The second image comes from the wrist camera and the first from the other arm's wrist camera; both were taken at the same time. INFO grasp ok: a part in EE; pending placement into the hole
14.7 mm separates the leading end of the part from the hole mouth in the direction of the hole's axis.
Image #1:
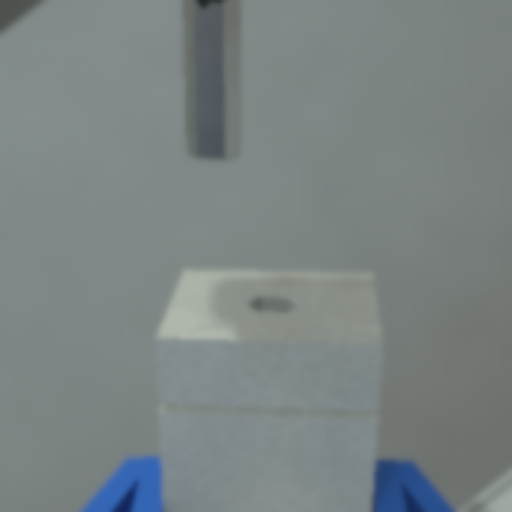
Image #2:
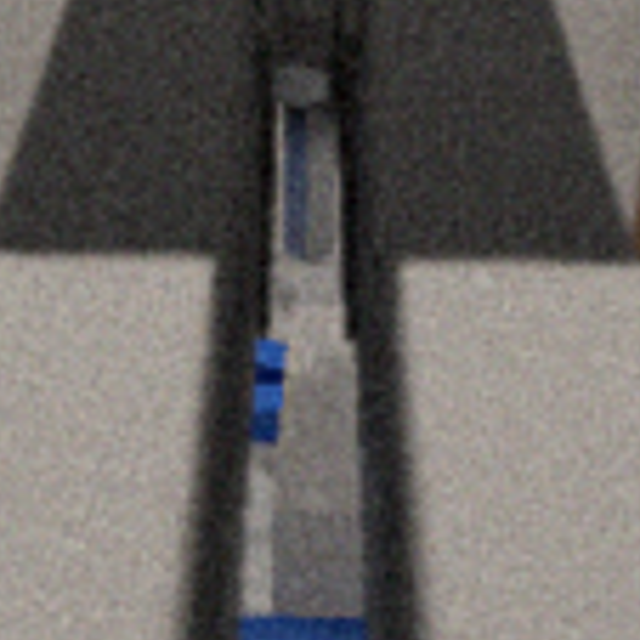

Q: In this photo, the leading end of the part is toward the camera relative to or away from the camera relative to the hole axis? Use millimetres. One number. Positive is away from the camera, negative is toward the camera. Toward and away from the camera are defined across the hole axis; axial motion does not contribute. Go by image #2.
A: +4.7
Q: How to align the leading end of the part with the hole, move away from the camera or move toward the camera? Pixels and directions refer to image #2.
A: toward
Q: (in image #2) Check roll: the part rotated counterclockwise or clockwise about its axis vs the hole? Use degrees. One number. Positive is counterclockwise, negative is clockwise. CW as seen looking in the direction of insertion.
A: -1
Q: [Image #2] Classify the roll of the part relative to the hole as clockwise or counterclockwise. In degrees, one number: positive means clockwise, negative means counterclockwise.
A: +1
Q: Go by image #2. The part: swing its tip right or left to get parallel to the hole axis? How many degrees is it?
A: 0°
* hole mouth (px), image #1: [273, 303]
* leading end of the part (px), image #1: [213, 157]
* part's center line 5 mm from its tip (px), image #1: [213, 90]
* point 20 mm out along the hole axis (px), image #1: [276, 74]
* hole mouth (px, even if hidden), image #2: [398, 410]
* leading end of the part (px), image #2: [309, 243]
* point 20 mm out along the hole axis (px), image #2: [408, 258]
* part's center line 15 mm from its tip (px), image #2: [311, 116]
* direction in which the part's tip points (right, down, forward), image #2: [0.02, 0.67, 0.74]
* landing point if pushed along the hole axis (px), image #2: [308, 354]
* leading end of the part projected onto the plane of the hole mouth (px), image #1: [216, 332]
